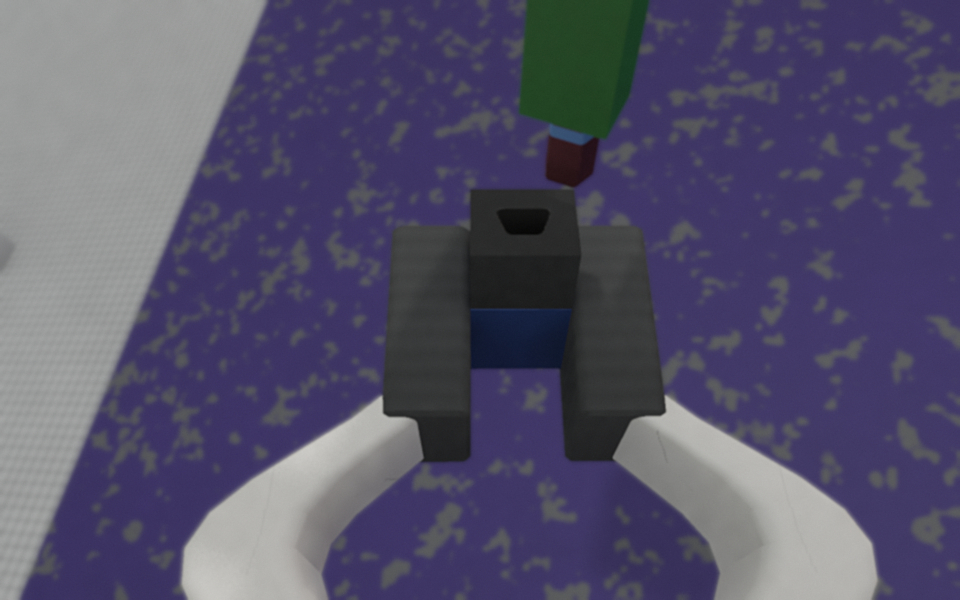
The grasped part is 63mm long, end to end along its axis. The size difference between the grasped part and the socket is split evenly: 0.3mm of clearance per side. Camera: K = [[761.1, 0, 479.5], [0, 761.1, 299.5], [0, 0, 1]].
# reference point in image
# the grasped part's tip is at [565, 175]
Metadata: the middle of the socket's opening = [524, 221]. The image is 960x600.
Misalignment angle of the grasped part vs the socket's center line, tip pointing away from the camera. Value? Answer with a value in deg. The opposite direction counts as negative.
-3
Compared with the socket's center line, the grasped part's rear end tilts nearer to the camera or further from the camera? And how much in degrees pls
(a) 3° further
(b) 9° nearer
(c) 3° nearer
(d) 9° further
a
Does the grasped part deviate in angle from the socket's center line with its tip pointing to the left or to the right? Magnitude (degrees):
0°
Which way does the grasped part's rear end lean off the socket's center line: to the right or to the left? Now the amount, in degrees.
0°
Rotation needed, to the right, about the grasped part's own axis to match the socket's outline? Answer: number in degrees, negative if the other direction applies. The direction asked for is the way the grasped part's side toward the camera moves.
25
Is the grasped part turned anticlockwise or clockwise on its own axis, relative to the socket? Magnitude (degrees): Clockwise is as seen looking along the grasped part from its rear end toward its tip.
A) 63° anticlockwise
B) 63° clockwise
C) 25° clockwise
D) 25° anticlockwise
C
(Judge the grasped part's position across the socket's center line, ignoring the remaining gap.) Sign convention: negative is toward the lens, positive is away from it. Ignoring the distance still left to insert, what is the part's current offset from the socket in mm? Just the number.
1
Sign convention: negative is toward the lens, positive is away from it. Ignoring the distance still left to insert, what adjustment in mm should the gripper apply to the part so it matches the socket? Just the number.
-1
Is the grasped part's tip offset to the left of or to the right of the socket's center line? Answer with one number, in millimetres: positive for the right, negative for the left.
4
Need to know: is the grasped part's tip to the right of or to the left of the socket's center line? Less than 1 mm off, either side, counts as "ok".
Right
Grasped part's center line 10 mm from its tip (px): [576, 95]
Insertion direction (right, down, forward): [-0.01, 0.58, 0.82]
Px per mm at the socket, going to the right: 9.1
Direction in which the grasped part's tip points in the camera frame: [-0.02, 0.62, 0.79]
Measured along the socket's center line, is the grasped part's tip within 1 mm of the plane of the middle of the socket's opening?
No
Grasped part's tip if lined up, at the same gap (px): [527, 181]
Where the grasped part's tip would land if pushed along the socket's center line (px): [559, 214]
